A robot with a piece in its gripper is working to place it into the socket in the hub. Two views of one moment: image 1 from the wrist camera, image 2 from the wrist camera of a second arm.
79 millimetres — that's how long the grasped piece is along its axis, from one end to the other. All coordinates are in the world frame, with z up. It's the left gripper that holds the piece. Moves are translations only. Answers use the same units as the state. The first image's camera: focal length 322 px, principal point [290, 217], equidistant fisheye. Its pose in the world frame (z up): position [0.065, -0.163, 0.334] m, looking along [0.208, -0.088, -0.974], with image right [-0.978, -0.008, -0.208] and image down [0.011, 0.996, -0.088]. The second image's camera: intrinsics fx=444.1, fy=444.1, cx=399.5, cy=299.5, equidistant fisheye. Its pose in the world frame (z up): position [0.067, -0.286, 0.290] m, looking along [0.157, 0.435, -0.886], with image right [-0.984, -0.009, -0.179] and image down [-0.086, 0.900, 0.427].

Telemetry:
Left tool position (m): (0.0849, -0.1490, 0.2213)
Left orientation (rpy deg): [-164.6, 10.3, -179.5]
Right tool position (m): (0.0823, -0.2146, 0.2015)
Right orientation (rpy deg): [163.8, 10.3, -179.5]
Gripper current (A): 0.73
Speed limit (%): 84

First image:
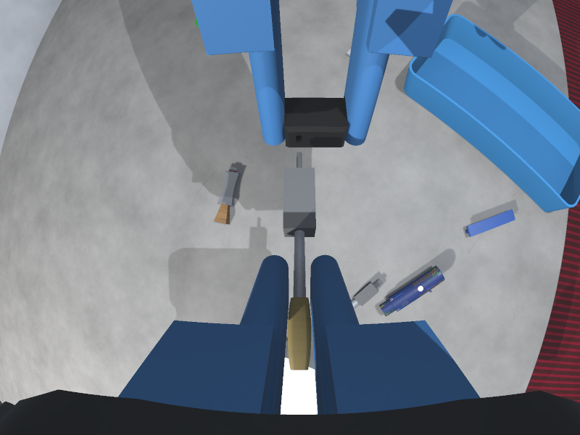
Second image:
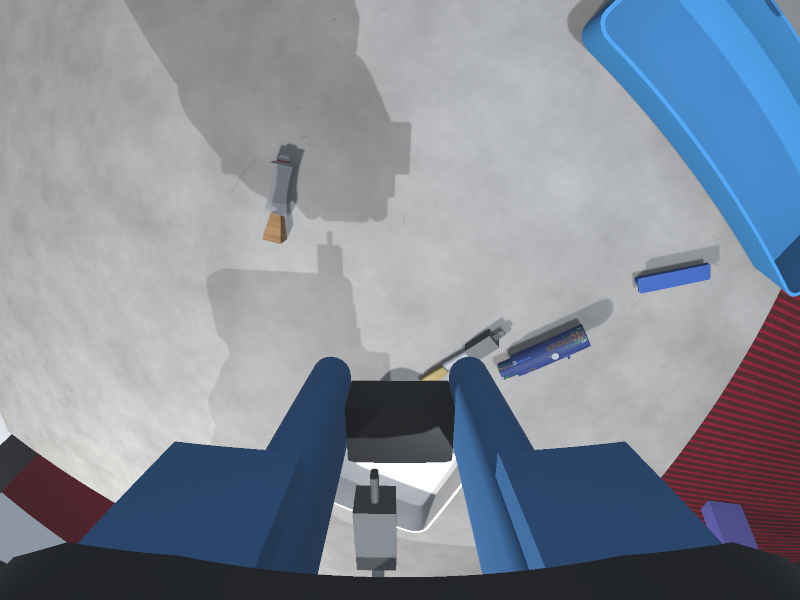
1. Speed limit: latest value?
84%
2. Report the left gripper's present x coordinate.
0.0849 m
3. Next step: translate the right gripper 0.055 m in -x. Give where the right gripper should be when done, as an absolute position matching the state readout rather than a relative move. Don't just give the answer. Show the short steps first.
Now at (0.0823, -0.2146, 0.2015)
Move by (-0.0550, 0.0000, 0.0000)
x: 0.0823 - 0.0550 = 0.0273
y: -0.2146 + 0.0000 = -0.2146
z: 0.2015 + 0.0000 = 0.2015
Answer: (0.0273, -0.2146, 0.2015)
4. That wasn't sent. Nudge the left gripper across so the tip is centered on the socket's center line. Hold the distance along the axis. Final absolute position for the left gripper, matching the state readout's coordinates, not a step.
(0.0849, -0.1490, 0.2213)
